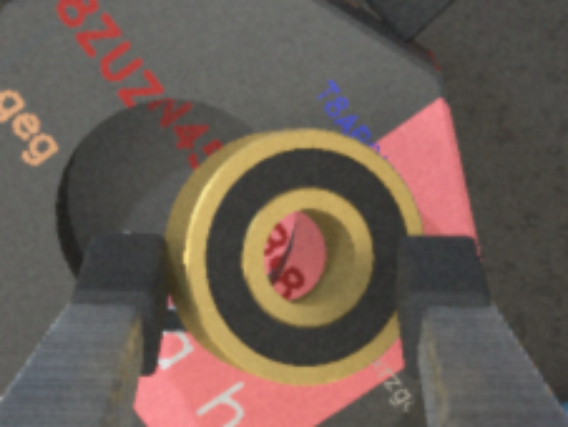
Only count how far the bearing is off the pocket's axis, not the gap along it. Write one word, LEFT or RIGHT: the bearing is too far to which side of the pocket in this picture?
RIGHT

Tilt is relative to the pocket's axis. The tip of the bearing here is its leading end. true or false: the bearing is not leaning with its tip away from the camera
false

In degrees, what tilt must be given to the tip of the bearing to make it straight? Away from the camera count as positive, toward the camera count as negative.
-18.0°

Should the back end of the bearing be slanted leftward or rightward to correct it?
It should be slanted leftward.
